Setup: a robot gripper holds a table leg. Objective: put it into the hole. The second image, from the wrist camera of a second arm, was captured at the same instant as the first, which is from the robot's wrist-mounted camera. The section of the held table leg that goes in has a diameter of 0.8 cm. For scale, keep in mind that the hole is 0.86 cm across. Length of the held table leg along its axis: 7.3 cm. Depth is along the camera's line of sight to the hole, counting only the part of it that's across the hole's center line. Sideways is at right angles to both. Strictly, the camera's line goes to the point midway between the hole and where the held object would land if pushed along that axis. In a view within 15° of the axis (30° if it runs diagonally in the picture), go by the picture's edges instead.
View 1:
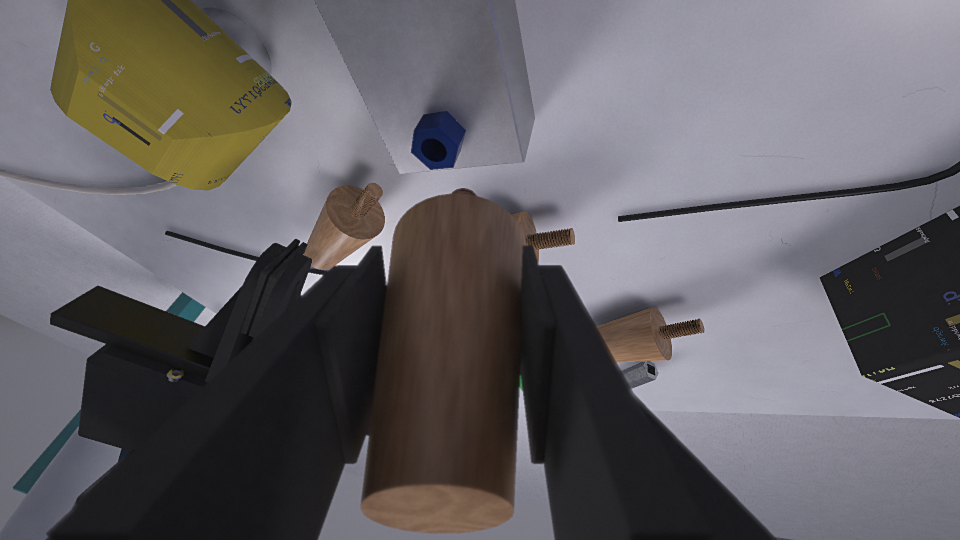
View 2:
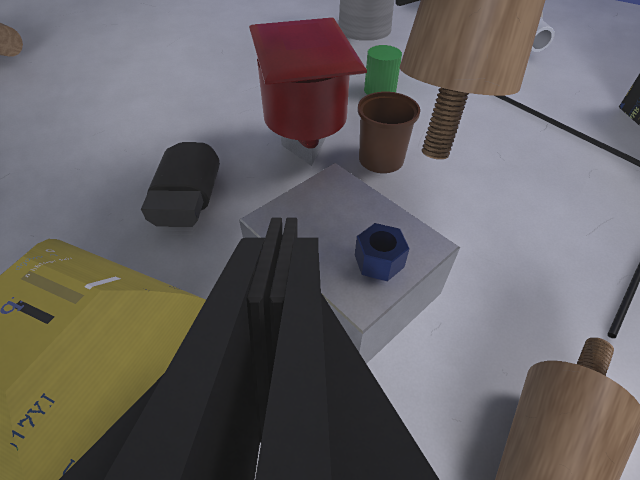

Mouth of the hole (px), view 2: x=383, y=241
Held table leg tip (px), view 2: x=434, y=154
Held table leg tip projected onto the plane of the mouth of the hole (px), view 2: x=418, y=216

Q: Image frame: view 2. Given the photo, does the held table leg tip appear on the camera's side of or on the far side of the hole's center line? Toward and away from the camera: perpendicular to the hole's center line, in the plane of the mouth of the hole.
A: Far side

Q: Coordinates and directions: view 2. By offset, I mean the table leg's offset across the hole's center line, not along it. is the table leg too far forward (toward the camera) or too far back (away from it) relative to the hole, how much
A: too far back, 14.0 mm
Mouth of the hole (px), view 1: x=433, y=150
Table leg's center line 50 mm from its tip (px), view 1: x=450, y=360

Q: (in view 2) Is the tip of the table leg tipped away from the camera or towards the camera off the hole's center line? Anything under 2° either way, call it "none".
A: Towards

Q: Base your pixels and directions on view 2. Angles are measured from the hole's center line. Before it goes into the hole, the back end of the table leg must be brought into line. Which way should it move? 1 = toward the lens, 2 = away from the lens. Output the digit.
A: 1
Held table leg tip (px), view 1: x=463, y=200
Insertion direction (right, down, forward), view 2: [0.00, 0.65, 0.76]
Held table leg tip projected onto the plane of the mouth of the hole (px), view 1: x=483, y=146
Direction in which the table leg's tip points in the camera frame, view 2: [-0.11, 0.80, 0.59]
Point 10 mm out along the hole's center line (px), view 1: x=424, y=169
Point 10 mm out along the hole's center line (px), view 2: x=387, y=219

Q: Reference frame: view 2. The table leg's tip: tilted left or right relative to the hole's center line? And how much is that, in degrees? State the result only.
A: Left, 2°

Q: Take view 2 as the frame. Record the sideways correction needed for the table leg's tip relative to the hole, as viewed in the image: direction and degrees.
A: Right, 2°
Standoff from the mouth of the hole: 25.4 mm

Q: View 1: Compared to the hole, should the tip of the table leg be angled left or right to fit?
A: Right.

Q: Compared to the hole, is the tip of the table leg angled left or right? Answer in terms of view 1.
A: Left.
